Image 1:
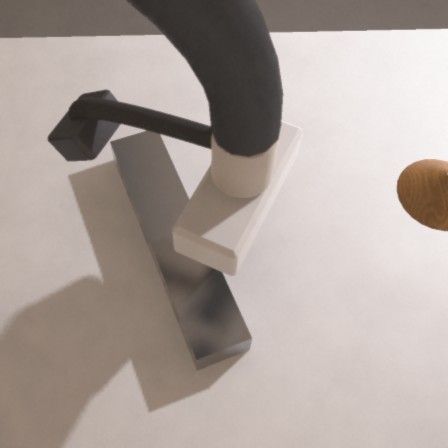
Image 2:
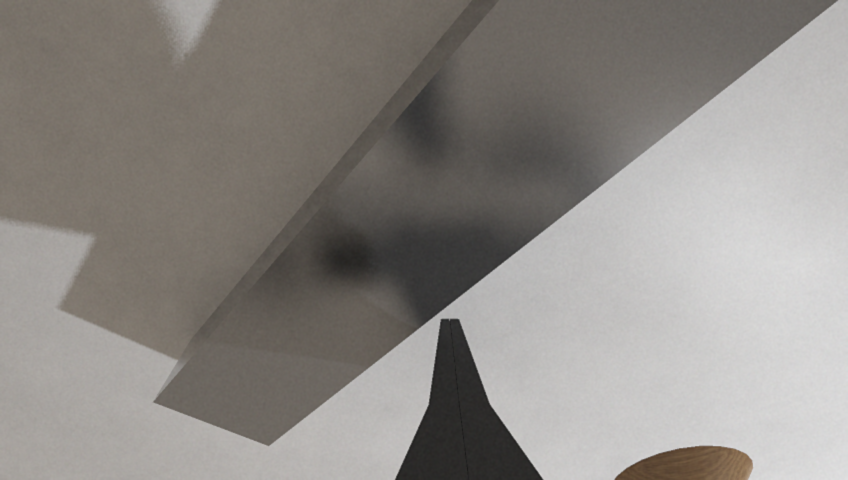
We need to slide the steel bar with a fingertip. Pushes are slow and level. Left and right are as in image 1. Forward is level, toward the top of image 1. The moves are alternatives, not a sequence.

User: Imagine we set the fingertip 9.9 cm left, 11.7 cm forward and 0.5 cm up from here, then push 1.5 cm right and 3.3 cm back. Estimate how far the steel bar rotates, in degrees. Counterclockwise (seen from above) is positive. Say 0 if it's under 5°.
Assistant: 0

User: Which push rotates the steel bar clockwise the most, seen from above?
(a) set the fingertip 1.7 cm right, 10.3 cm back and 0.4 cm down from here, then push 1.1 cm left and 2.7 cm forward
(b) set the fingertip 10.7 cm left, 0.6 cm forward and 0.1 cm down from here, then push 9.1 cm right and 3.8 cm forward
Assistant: (b)
